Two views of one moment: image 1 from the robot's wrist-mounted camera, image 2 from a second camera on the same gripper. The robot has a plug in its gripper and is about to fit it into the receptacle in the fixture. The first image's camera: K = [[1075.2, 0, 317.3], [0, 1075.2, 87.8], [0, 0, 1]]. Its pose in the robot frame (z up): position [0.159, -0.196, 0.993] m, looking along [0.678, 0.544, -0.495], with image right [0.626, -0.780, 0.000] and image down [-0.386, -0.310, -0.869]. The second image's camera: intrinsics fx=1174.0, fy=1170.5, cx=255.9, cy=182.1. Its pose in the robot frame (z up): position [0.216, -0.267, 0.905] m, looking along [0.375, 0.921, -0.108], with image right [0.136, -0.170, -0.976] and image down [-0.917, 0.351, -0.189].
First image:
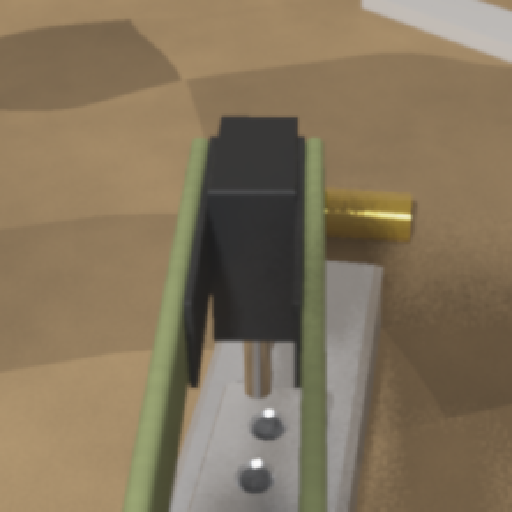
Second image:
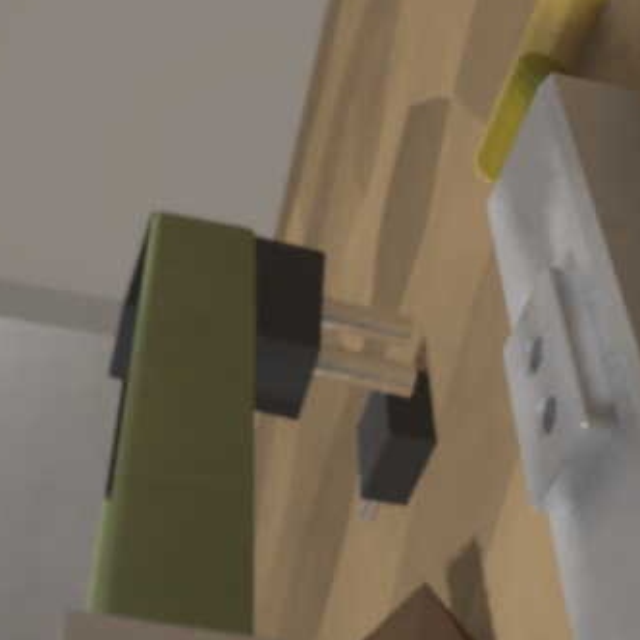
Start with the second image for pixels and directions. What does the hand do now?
Tilt the plug's back end 3.0° down in the image and 3.5° closer to the camera, pivoting on its tip. Turn it 8.3° clockwise, as seen from its back end. Move the plug 0.6 mm down in the image and 0.6 mm closer to the camera. Then slide it straight in.
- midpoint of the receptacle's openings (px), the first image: (262, 450)
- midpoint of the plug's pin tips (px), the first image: (260, 366)
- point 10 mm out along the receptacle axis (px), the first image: (260, 411)
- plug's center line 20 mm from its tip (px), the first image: (258, 269)
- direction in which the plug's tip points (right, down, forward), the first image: [-0.01, 0.91, 0.42]
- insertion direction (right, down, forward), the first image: [0.00, 0.87, 0.50]
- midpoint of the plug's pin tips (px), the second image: (410, 355)
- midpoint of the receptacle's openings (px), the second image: (539, 382)
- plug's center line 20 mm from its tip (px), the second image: (279, 324)
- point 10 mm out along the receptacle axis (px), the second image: (475, 371)
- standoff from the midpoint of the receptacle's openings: 20.0 mm
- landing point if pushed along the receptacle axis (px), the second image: (538, 378)
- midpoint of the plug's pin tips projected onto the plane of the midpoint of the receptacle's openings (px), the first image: (262, 447)
